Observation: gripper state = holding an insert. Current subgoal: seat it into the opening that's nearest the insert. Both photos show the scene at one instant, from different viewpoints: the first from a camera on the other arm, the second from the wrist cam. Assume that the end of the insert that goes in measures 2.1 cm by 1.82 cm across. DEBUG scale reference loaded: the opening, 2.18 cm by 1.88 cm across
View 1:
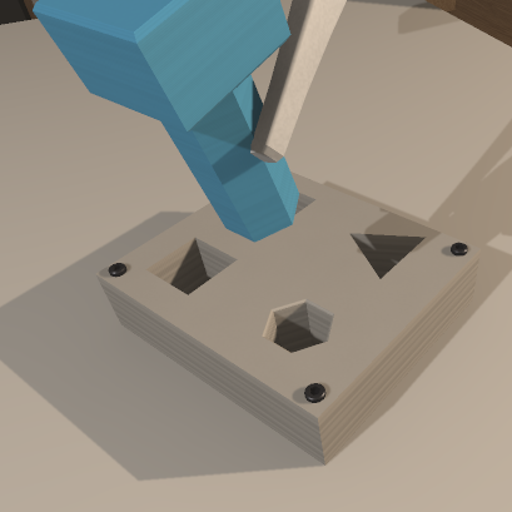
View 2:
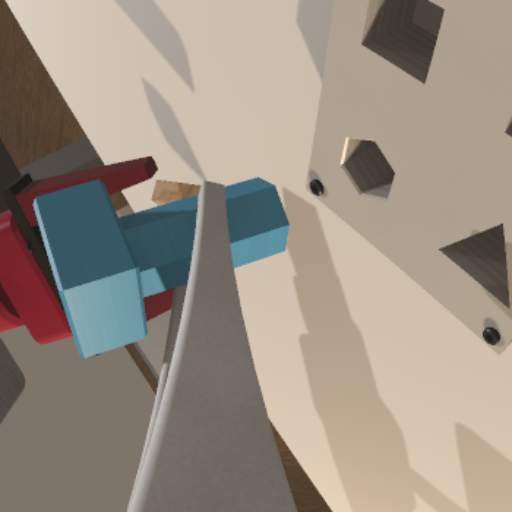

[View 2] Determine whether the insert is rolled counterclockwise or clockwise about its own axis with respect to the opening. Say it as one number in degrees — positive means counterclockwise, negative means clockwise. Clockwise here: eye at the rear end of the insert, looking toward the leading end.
0
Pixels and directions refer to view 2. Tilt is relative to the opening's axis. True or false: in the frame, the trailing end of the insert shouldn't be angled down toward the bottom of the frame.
False
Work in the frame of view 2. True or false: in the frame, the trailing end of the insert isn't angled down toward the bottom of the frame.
True
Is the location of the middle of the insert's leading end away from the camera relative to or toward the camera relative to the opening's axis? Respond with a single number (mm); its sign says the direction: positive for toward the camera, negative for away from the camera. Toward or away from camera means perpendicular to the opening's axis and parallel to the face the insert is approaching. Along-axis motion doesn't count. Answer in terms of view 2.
4.8
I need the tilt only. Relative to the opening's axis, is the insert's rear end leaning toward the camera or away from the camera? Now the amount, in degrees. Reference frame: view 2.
Away, 8 deg
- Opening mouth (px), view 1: (298, 324)
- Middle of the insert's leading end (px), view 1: (262, 210)
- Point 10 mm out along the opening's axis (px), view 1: (294, 301)
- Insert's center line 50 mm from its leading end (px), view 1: (166, 19)
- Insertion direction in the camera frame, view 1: [0.03, 0.68, 0.74]
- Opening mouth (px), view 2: (366, 169)
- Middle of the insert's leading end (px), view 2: (271, 213)
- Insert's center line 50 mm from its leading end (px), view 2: (88, 270)
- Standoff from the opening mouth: 39.2 mm
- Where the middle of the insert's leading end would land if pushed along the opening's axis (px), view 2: (369, 154)
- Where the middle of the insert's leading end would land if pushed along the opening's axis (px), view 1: (283, 317)
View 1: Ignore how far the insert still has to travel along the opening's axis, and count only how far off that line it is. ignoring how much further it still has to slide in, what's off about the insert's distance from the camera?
it's too far
